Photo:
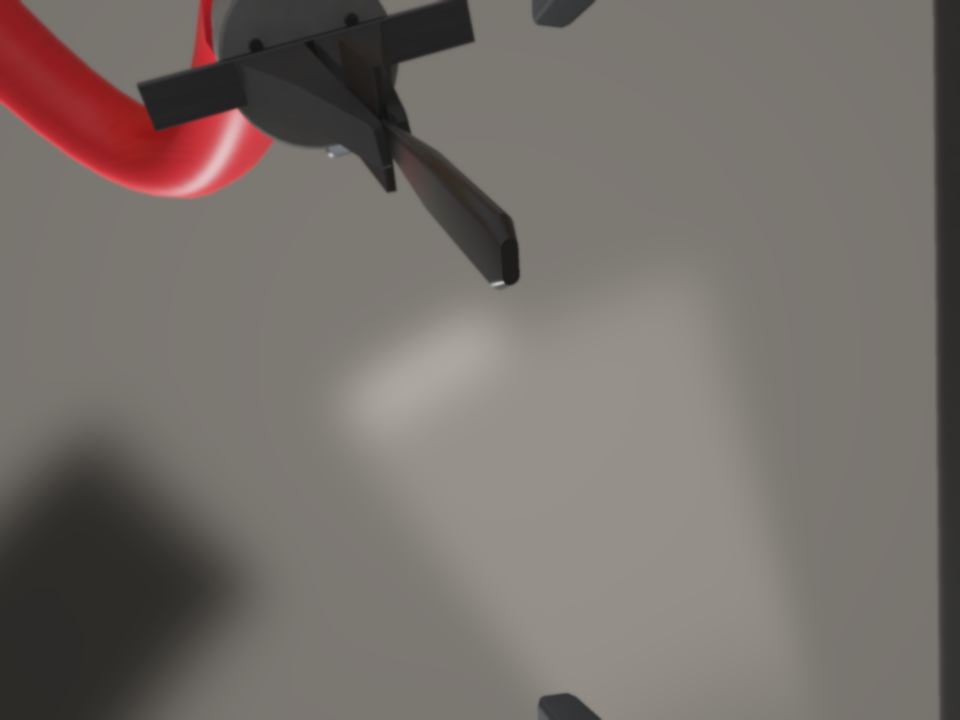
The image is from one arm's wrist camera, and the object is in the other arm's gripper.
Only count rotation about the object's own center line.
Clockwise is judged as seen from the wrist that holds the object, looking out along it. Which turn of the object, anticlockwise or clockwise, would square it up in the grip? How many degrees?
clockwise, 7.3°
